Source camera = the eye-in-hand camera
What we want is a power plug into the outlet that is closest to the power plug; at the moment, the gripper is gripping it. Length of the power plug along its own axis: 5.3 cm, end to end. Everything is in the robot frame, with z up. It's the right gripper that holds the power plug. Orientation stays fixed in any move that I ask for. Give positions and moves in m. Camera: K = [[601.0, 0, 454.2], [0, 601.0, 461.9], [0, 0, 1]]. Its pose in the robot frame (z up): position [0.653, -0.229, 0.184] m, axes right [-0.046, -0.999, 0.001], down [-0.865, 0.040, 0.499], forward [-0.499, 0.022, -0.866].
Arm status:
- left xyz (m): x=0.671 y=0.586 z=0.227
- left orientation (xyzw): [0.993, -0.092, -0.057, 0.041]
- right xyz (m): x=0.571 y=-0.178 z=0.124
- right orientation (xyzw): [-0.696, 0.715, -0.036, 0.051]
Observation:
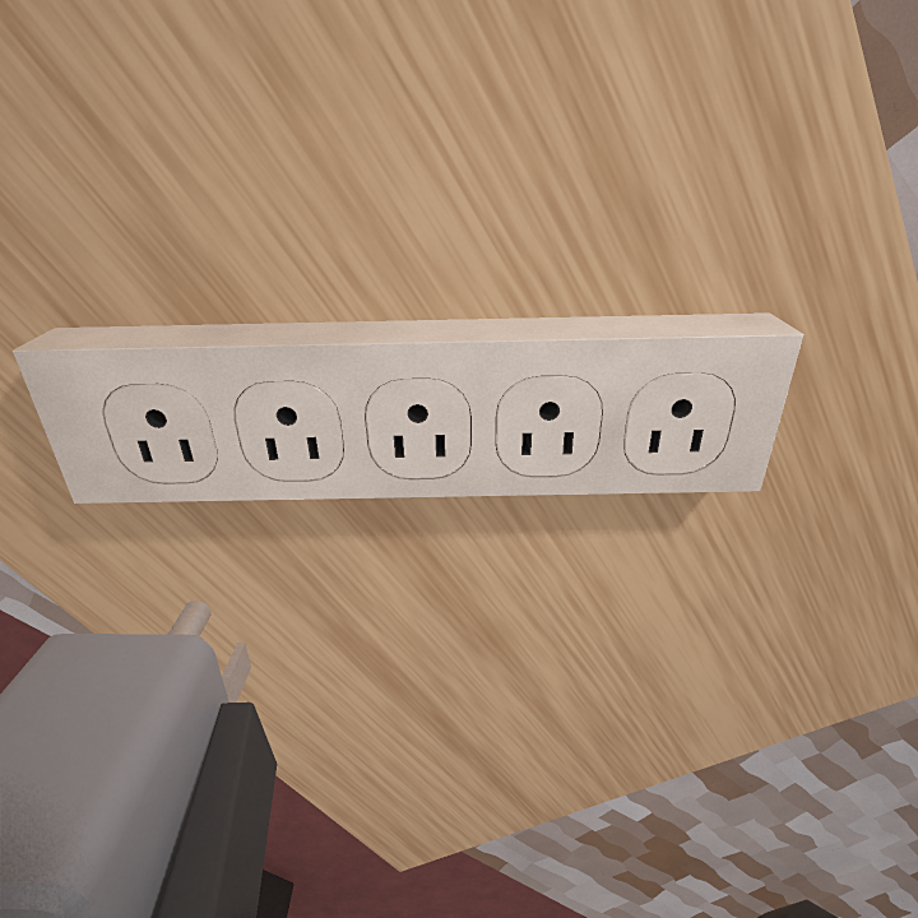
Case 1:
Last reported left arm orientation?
[0.993, -0.092, -0.057, 0.041]
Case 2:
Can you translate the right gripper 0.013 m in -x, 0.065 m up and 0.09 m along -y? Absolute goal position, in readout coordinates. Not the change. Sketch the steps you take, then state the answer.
Now at x=0.571 y=-0.178 z=0.124
Move by x=-0.013 y=-0.090 z=0.065
x: 0.571 - 0.013 = 0.558
y: -0.178 - 0.090 = -0.268
z: 0.124 + 0.065 = 0.189
So: x=0.558 y=-0.268 z=0.189
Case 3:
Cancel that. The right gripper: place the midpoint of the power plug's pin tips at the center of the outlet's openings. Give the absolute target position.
x=0.571 y=-0.174 z=0.042
